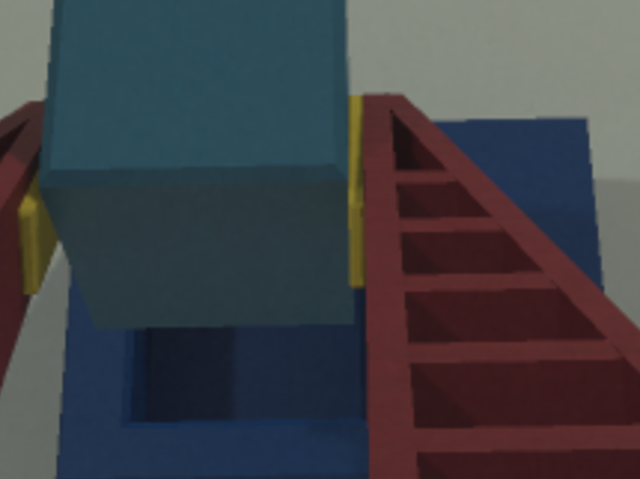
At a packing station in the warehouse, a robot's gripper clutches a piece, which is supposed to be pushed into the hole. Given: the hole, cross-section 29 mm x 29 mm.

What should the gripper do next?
It's lined up and straight, so guide it straight in.
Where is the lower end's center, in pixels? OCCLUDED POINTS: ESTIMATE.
[228, 207]
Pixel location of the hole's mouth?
[246, 304]
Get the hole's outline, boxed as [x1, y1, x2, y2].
[129, 195, 361, 420]
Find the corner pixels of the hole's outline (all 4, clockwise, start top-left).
[139, 199], [356, 195], [361, 416], [129, 420]
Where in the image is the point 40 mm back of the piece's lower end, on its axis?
[198, 49]
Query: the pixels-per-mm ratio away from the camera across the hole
7.6
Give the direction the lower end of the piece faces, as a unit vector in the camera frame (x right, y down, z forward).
[0.03, 0.56, 0.83]
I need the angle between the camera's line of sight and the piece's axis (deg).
22°
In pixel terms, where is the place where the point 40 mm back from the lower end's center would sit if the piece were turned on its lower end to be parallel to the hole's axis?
[198, 50]
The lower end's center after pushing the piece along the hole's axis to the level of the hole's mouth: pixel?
[246, 302]
